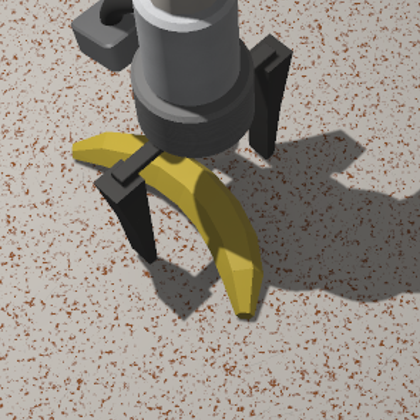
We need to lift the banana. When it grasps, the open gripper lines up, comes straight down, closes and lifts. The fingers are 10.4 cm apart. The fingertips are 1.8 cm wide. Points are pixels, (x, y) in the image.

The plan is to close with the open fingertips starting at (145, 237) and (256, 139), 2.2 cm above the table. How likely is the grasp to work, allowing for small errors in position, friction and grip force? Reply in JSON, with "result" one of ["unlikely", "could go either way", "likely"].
{"result": "could go either way"}
